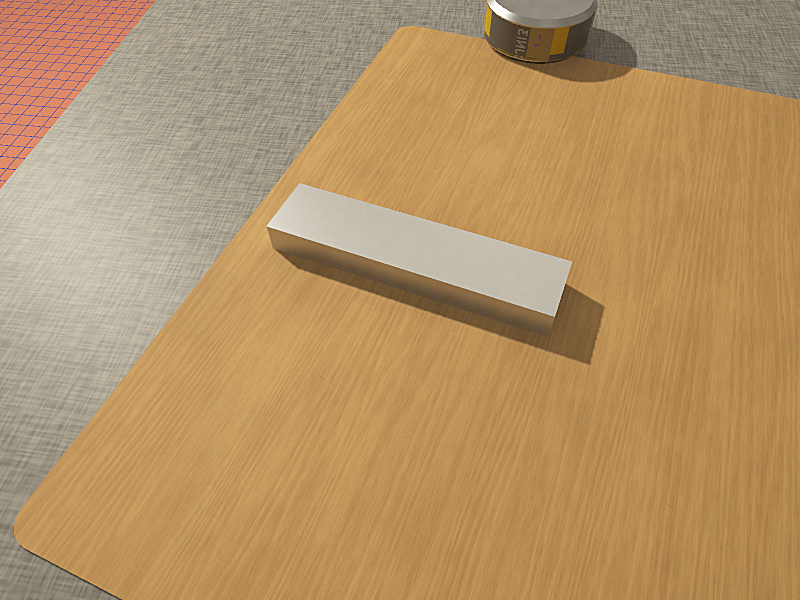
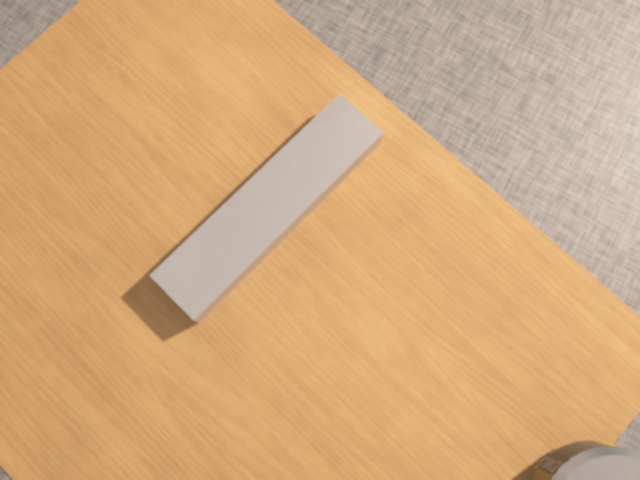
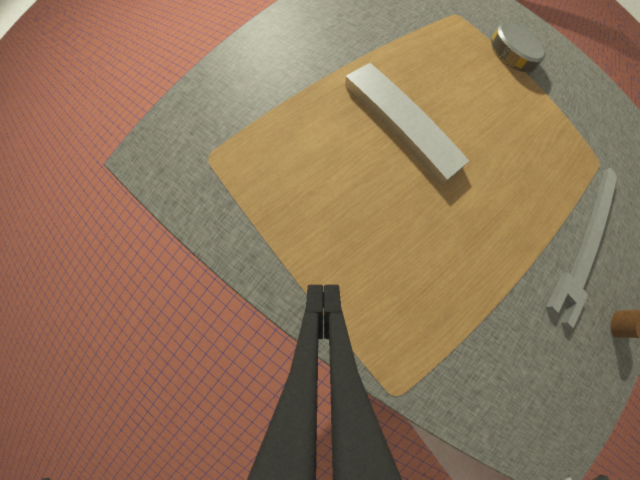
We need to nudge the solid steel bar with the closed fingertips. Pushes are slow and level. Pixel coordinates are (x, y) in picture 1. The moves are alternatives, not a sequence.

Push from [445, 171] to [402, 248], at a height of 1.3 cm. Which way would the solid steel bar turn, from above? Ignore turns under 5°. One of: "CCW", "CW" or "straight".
CCW

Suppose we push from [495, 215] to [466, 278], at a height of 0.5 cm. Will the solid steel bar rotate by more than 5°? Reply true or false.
true

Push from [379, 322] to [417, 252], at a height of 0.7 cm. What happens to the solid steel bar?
It slides along with almost no turn.
